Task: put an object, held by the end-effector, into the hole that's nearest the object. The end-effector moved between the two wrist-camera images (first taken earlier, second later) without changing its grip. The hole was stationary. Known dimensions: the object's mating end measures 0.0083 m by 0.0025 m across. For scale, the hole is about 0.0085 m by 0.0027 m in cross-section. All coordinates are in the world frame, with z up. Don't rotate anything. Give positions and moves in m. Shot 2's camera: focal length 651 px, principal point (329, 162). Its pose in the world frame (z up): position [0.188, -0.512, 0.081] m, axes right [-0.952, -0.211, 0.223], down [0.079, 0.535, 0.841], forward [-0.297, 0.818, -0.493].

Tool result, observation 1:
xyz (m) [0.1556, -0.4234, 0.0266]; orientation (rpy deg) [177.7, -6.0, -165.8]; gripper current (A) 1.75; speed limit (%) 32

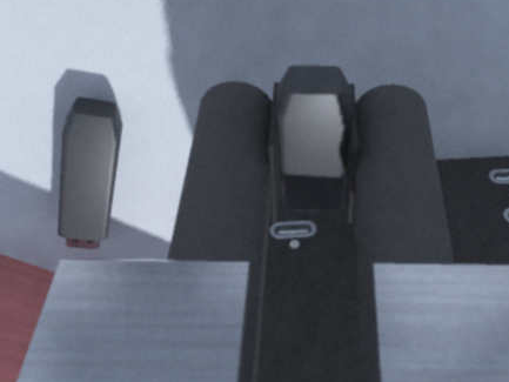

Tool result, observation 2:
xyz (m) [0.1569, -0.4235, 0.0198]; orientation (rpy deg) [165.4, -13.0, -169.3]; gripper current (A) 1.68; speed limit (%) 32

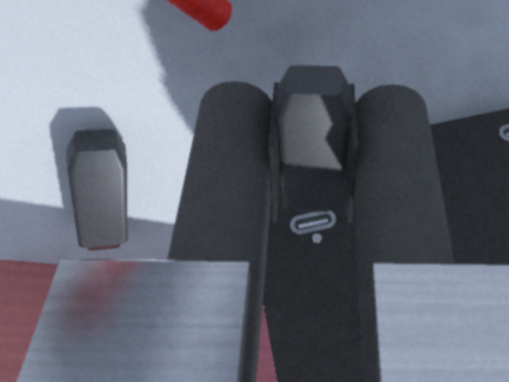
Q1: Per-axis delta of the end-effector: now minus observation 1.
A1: [0.0013, -0.0001, -0.0068]

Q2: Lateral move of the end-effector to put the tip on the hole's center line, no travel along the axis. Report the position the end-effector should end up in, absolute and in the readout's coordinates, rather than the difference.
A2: [0.1569, -0.4235, 0.0192]

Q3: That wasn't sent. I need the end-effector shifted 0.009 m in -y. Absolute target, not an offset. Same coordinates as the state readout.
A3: [0.1569, -0.4325, 0.0198]

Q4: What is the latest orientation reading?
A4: [165.4, -13.0, -169.3]
